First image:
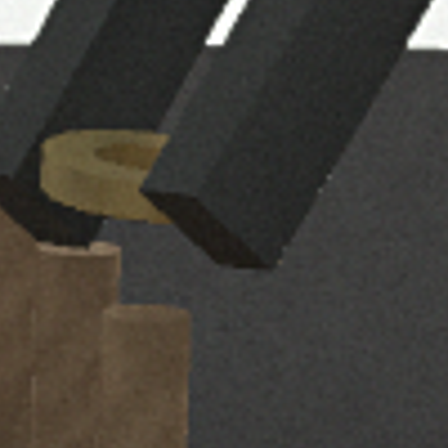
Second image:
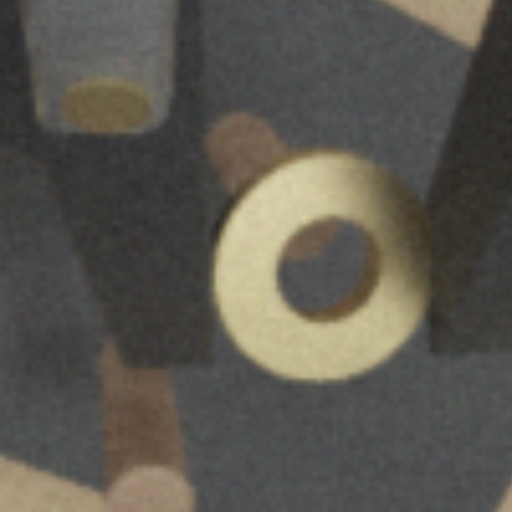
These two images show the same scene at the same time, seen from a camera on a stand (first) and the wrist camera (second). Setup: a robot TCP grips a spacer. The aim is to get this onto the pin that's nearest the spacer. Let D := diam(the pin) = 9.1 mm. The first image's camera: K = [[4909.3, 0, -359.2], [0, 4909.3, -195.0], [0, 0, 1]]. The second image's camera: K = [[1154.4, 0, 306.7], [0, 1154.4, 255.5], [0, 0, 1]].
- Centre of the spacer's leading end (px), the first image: [138, 195]
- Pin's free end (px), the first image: [146, 312]
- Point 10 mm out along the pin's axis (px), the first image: [149, 216]
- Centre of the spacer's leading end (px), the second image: [315, 258]
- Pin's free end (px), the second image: [296, 216]
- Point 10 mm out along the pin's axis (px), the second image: [314, 239]
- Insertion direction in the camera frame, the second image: [-0.18, -0.25, 0.95]
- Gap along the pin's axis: 12 mm
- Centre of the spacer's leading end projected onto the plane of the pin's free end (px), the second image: [292, 228]
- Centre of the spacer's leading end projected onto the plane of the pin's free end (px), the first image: [134, 313]

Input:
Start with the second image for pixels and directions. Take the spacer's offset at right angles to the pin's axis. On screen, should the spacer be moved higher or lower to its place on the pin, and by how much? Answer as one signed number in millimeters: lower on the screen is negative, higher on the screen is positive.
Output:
+1 mm

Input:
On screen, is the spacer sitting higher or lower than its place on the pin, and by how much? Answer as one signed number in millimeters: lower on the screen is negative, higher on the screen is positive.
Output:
-1 mm

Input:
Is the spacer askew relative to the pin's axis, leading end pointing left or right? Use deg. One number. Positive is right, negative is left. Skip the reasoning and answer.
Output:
-6.3

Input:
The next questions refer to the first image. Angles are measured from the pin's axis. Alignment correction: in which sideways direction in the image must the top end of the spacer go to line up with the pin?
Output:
Left
